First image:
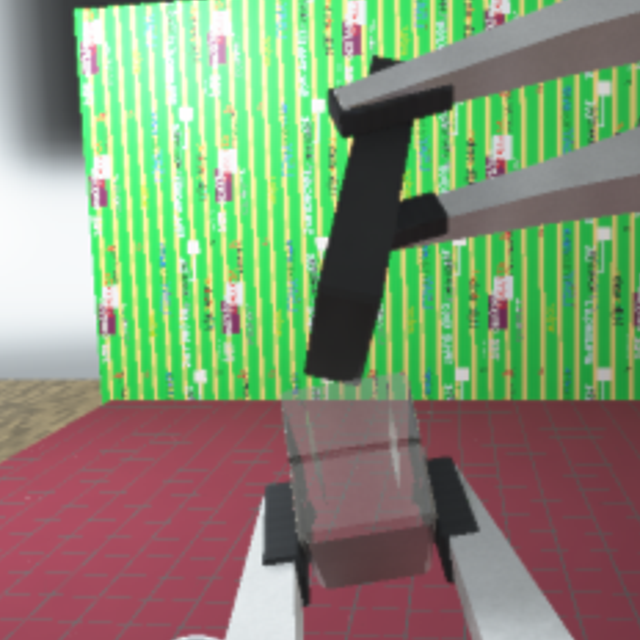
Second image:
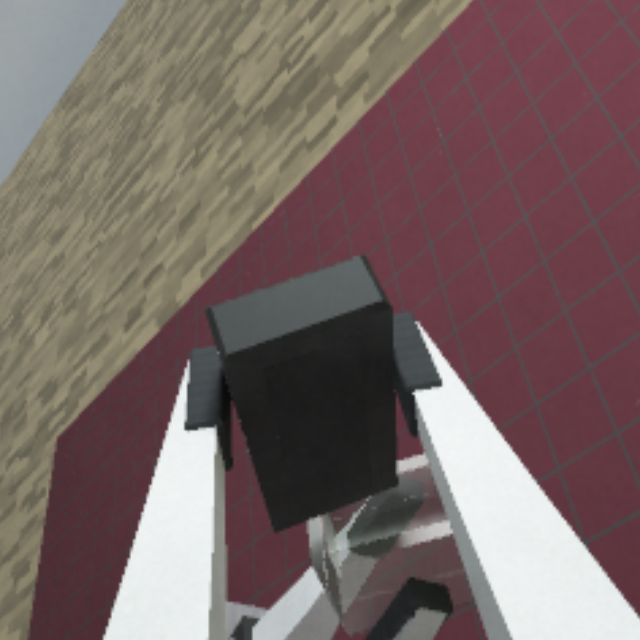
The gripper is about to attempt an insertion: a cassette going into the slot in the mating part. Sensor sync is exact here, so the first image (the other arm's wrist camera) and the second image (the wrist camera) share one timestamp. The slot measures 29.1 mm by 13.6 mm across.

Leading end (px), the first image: (339, 342)
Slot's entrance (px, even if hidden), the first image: (350, 423)
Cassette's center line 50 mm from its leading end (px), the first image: (379, 152)
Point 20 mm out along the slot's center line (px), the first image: (333, 324)
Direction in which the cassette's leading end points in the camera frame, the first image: [-0.19, 0.77, -0.61]
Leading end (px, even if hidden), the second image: (327, 486)
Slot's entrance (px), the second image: (389, 505)
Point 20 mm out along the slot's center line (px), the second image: (362, 440)
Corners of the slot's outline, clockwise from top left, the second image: (320, 497), (449, 460), (465, 513), (327, 552)
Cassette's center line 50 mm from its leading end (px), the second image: (305, 357)
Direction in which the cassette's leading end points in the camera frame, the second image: [0.12, 0.69, 0.71]
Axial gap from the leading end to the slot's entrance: 10.9 mm
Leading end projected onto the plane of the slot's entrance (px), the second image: (343, 520)
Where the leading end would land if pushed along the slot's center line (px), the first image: (349, 400)
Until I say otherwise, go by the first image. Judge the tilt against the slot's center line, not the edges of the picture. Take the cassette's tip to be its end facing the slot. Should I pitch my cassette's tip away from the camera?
Yes.
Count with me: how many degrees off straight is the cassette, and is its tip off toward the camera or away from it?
11.1 degrees, toward the camera.
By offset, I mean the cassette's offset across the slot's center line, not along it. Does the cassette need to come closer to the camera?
No.
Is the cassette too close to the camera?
Yes.
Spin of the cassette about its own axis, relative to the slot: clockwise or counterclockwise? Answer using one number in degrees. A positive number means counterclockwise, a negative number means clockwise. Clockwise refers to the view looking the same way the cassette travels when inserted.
11.0
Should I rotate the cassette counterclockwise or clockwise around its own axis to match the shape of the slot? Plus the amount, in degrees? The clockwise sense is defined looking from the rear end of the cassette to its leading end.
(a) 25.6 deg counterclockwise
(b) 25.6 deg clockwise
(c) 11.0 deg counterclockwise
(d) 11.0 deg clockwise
d
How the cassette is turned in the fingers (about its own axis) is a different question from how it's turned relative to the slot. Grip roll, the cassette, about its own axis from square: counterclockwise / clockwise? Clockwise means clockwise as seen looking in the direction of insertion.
Counterclockwise
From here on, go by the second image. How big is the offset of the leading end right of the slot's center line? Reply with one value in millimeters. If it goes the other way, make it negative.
-10.1
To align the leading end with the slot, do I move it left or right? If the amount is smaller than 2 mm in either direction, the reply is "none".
Right
